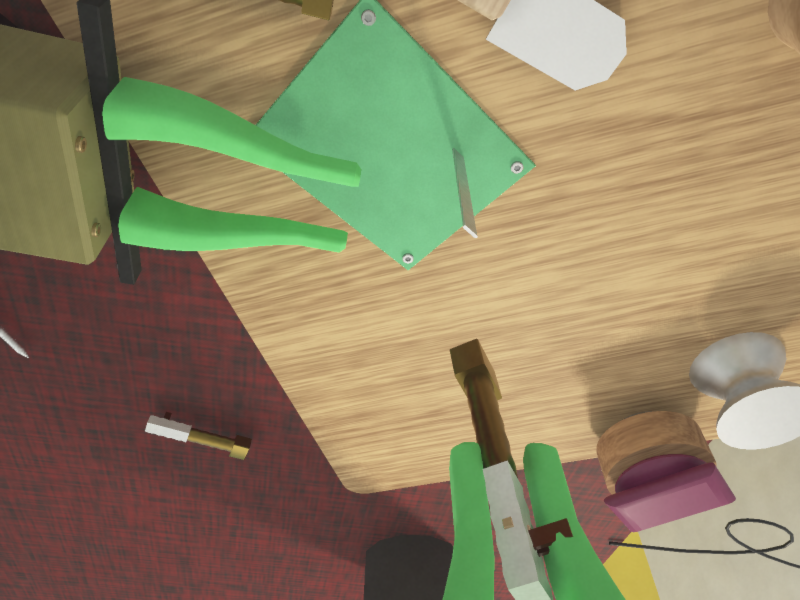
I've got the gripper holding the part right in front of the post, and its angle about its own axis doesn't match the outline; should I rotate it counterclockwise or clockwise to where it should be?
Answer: Rotate it 21° counterclockwise.
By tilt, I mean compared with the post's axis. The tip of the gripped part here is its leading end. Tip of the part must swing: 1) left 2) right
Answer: 2
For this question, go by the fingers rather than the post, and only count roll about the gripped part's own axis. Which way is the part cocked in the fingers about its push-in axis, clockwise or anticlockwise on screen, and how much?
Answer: anticlockwise, 26°
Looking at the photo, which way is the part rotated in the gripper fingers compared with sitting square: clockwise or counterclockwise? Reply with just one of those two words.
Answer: counterclockwise
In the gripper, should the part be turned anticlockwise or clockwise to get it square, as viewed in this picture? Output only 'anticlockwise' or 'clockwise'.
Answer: clockwise
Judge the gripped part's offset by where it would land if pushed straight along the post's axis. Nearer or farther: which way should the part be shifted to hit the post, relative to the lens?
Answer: Farther
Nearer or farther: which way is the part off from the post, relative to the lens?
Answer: Nearer
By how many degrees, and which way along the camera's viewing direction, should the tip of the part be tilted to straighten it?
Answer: 4° toward the camera
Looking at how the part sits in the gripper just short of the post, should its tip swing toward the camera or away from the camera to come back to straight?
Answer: Its tip should swing 4° toward the camera.
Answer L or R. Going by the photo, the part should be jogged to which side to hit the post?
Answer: R
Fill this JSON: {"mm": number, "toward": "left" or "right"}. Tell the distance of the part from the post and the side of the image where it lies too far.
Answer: {"mm": 4, "toward": "left"}
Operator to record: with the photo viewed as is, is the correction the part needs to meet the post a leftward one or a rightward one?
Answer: Rightward
